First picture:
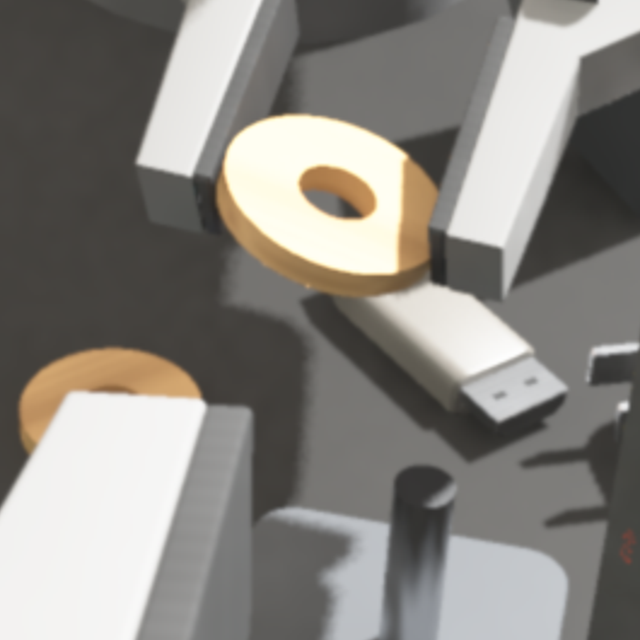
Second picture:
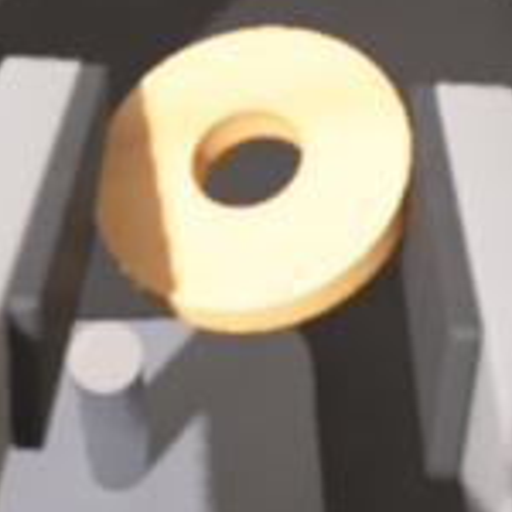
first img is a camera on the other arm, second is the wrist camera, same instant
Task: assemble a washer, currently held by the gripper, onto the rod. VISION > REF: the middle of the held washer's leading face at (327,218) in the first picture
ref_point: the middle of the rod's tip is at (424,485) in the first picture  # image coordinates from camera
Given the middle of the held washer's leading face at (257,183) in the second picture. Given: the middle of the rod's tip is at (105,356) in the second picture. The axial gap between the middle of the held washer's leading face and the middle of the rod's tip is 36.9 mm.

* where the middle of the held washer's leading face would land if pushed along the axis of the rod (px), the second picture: (245,371)
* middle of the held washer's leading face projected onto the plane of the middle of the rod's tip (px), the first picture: (310,454)
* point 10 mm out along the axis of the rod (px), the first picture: (431,425)
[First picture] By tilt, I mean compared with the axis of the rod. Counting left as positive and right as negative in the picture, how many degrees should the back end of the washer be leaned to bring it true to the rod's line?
14.9°
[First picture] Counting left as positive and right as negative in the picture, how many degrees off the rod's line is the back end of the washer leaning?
-14.9°
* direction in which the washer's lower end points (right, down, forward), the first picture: [-0.34, 0.73, 0.59]
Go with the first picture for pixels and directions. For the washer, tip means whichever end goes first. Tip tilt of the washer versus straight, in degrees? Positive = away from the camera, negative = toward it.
+2.2°
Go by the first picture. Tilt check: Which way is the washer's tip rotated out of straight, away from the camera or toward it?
The tip is rotated 2.2° away from the camera.
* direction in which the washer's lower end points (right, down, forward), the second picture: [0.24, 0.65, 0.72]
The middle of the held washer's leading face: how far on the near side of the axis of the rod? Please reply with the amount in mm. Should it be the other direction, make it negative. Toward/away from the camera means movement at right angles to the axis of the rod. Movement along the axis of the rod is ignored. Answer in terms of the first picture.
-3.9
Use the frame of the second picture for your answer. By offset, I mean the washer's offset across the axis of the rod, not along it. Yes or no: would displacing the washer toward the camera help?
No
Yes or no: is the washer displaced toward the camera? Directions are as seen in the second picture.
Yes
